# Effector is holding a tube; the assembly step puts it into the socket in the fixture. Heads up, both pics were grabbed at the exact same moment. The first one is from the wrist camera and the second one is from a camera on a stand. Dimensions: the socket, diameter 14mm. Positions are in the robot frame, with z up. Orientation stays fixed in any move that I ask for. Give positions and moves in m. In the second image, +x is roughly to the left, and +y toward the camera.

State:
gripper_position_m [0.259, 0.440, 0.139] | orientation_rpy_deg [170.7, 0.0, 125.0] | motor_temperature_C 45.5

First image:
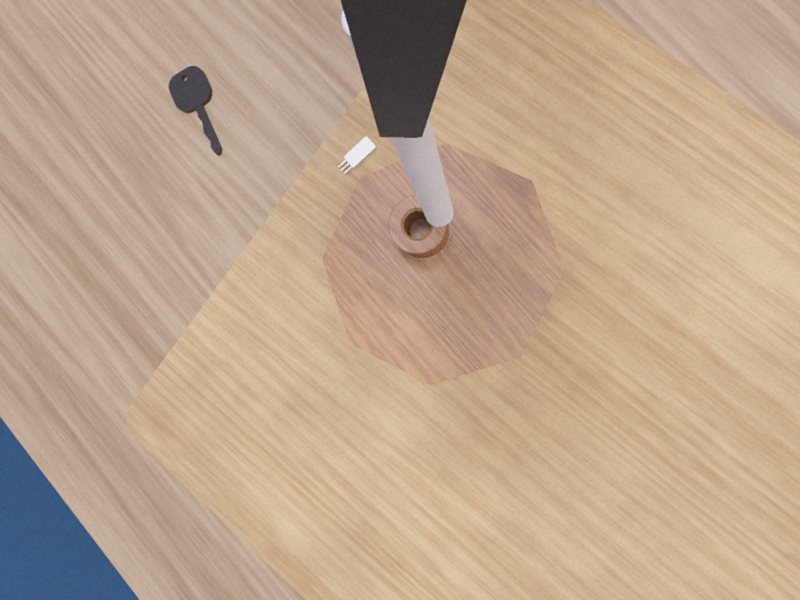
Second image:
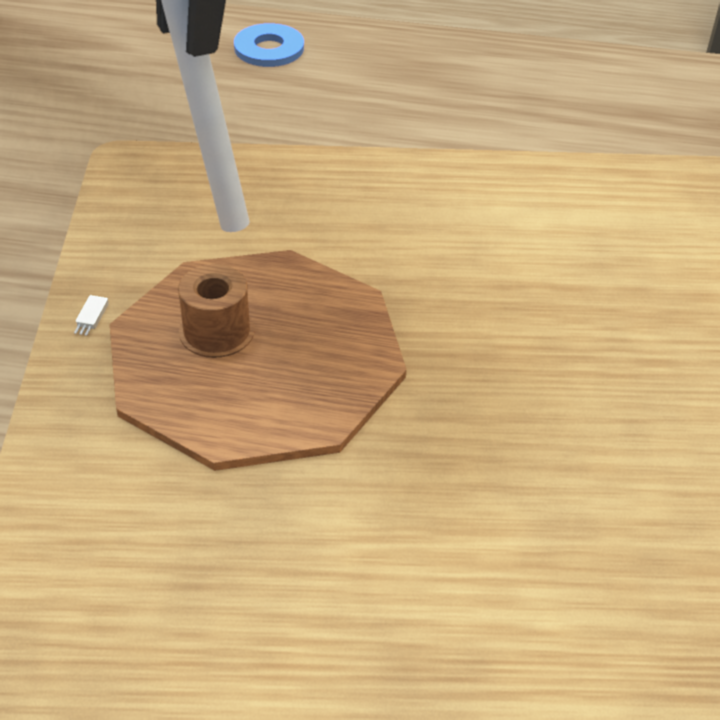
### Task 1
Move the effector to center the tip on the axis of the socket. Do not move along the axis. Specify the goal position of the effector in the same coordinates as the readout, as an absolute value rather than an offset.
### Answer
[0.270, 0.447, 0.139]
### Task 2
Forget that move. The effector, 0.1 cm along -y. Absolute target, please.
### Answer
[0.259, 0.439, 0.139]
